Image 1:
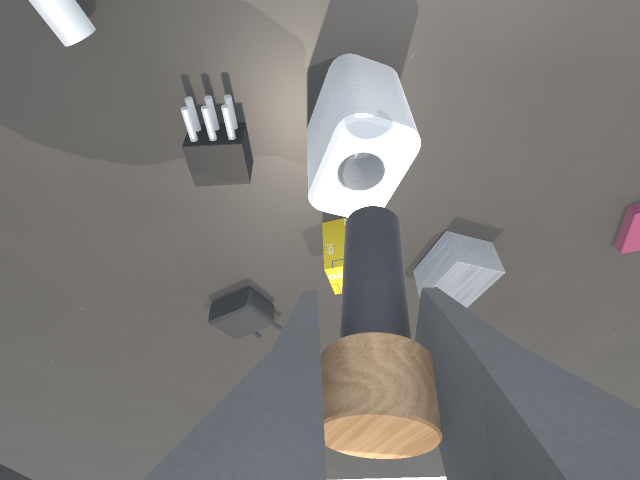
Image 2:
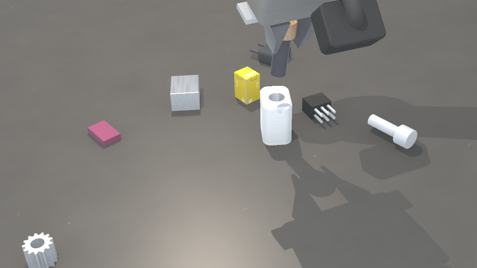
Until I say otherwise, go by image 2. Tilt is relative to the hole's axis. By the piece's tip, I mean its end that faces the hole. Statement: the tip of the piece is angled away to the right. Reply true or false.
false
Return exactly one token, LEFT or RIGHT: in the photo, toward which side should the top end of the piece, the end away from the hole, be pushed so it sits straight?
LEFT
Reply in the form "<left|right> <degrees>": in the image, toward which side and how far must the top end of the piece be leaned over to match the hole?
left 6
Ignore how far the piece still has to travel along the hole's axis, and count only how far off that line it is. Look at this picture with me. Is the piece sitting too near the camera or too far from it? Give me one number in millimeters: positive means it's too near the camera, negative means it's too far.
+3.2 mm
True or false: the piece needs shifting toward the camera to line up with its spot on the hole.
False
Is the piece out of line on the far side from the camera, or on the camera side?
On the camera side, 3.2 mm.
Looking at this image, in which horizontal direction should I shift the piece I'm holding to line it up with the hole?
To the left.
